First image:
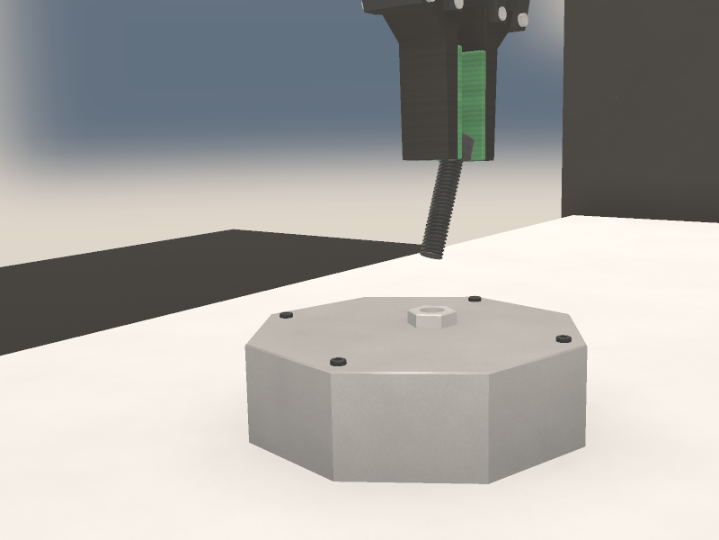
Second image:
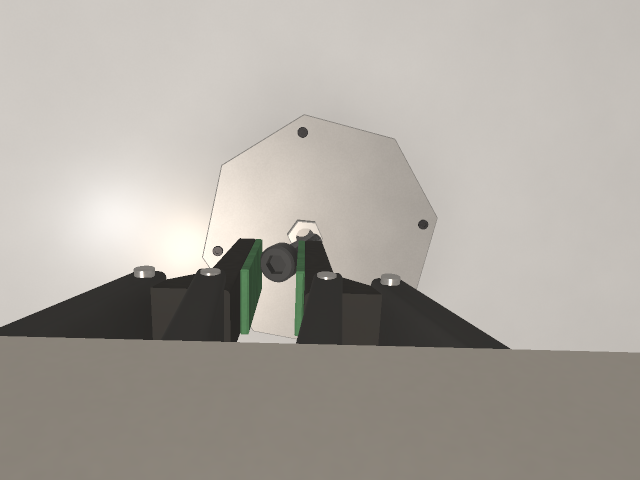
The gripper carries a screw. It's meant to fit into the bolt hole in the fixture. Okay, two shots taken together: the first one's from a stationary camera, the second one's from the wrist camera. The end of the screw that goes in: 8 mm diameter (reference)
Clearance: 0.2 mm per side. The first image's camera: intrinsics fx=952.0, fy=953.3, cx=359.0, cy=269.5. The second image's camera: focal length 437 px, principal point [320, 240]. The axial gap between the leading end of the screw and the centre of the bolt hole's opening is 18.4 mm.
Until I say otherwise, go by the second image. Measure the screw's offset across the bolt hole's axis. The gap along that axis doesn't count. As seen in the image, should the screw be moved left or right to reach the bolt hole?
Left

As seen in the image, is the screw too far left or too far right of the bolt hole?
Too far right

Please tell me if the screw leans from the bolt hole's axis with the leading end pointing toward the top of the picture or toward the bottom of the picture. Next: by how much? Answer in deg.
1° down

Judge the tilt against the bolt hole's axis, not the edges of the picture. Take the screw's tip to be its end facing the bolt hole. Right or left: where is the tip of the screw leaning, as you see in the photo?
right

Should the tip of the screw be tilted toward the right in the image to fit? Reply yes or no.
no
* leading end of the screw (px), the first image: [431, 256]
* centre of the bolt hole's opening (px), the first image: [432, 310]
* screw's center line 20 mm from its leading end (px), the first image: [443, 198]
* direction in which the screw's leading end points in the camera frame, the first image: [-0.22, 0.96, -0.15]
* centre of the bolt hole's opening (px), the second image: [305, 237]
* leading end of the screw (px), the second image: [313, 242]
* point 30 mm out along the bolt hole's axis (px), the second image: [311, 251]
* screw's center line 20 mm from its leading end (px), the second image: [297, 251]
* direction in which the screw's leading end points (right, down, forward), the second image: [0.28, -0.17, 0.94]
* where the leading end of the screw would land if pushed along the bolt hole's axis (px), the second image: [309, 234]
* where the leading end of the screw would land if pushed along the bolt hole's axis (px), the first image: [431, 311]
